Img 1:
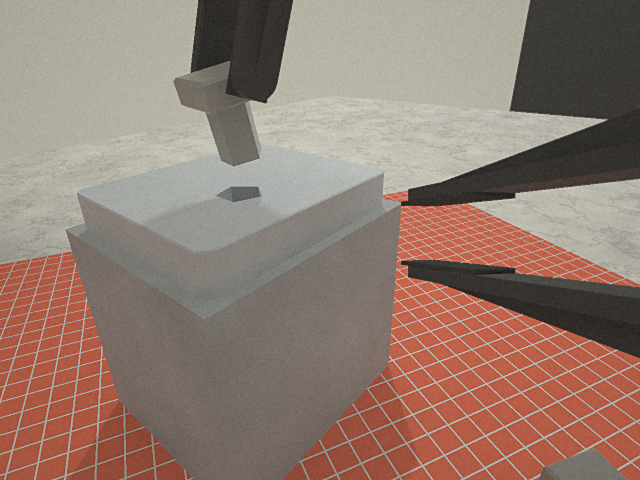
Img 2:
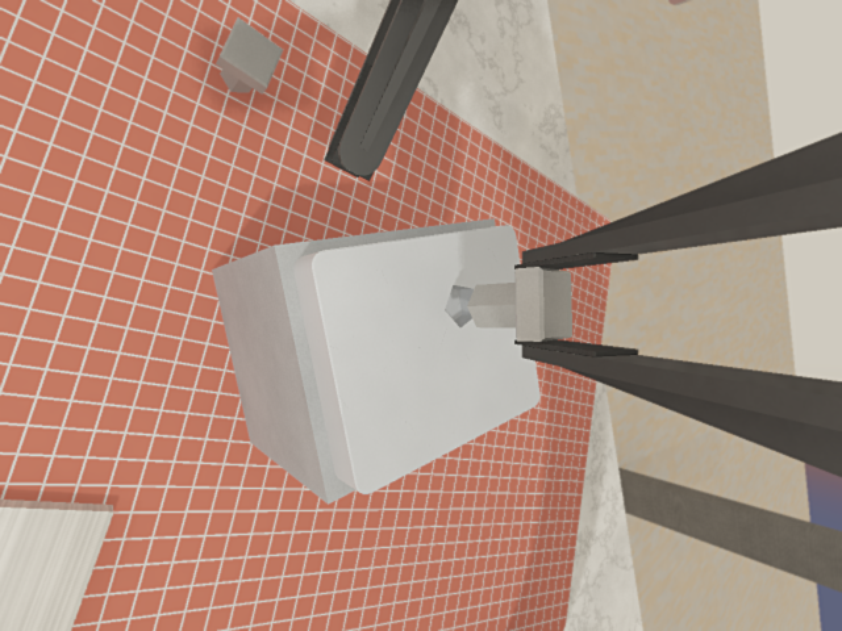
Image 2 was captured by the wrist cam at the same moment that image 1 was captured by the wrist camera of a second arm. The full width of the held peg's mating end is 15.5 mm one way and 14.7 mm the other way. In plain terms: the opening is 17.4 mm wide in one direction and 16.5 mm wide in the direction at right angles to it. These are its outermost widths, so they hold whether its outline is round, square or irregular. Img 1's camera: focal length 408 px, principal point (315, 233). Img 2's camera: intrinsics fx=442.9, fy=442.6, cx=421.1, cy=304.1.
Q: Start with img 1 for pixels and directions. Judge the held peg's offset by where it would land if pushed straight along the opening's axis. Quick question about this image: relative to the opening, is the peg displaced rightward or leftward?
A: It's displaced rightward.
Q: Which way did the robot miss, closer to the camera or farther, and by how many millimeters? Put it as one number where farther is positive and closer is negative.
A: +1.9 mm
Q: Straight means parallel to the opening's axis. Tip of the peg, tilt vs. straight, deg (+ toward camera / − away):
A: -6°
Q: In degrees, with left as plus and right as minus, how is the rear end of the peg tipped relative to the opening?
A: +10°
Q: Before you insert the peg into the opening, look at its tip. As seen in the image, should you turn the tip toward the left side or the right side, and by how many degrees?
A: The left side, 10 degrees
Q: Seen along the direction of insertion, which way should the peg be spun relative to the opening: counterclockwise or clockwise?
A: It should be spun counterclockwise.
